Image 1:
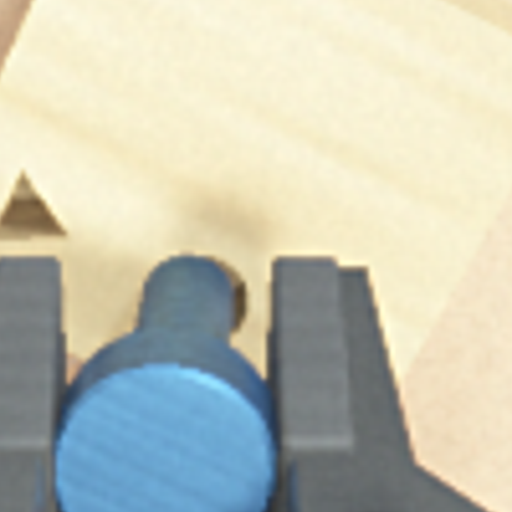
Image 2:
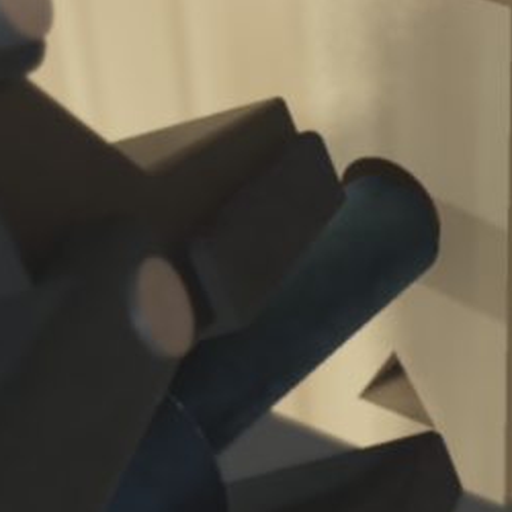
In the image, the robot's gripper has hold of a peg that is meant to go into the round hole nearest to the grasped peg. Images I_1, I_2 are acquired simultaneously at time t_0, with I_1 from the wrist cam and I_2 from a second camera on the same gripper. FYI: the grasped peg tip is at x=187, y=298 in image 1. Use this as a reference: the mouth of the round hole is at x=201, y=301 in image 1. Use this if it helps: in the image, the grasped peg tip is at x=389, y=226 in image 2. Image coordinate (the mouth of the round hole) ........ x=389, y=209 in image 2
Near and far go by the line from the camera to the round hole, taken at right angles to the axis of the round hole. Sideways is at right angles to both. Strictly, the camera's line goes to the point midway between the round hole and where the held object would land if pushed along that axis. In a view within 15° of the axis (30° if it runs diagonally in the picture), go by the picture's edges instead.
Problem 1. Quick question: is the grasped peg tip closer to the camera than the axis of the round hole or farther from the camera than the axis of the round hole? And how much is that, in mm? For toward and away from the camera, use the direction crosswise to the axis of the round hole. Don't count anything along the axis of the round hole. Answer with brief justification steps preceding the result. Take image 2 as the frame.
Image 2: tip at x=389, y=226, round hole at x=389, y=209
Image 1: tip at x=187, y=298, round hole at x=201, y=301
Let g be the gap along the axis, d the offset away from image 2's camera, and s the offset downward in image 2
s ≈ 0.9 mm
In image 2 it looks 0.8 mm out along the axis: 0.75 g + 0.67 d = 0.8
In image 1 it looks -0.1 mm out along the axis: 0.31 g - 0.81 d + 0.5 s = -0.1
Solving: g = 0.3 mm, d = 0.8 mm
Answer: Farther, 0.8 mm
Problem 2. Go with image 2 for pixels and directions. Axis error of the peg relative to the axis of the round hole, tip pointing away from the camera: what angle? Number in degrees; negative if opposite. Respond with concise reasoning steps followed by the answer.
If it were straight, the peg would be seen about 49° from end-on
It's seen about 47° from end-on
Its rear end leans 49 - 47 = 2° closer to the camera, so its tip points farther from the camera
Answer: +2
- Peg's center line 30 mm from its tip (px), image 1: x=168, y=435
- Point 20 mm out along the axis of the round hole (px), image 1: x=188, y=379
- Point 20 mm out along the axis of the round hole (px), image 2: x=198, y=360
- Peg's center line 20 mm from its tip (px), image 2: x=207, y=377
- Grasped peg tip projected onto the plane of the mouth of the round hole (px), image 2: x=392, y=224
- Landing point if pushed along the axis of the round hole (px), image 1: x=187, y=297
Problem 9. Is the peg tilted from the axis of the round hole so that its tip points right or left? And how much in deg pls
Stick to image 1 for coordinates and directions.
Left, 1°
